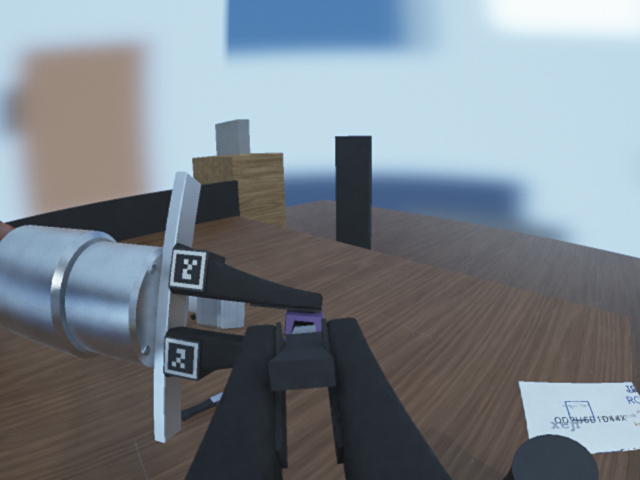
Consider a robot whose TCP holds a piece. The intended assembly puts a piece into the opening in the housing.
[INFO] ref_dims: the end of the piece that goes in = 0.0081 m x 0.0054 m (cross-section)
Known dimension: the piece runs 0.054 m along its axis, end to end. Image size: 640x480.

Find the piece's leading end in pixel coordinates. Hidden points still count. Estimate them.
(305, 334)
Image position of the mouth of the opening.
(303, 329)
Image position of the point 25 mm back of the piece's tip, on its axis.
(304, 346)
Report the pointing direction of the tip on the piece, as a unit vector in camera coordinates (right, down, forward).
[-0.03, 0.16, 0.99]
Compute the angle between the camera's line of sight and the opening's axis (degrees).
6
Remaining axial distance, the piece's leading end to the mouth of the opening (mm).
Unclear when looking along the axis: roughly 18 to 32 mm. A look from the side would help.
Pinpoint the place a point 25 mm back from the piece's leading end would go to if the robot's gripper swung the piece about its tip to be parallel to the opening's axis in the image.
(304, 346)
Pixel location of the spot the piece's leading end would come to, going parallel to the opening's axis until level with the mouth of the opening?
(306, 327)
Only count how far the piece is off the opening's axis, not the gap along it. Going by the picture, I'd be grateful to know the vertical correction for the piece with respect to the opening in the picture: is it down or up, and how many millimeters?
Down, 0.8 mm
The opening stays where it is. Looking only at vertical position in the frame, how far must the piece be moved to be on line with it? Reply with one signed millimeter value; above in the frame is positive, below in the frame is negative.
-0.8 mm
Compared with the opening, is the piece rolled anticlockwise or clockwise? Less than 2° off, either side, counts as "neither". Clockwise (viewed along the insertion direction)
anticlockwise
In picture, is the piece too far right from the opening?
Yes
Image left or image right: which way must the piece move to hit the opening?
Image left
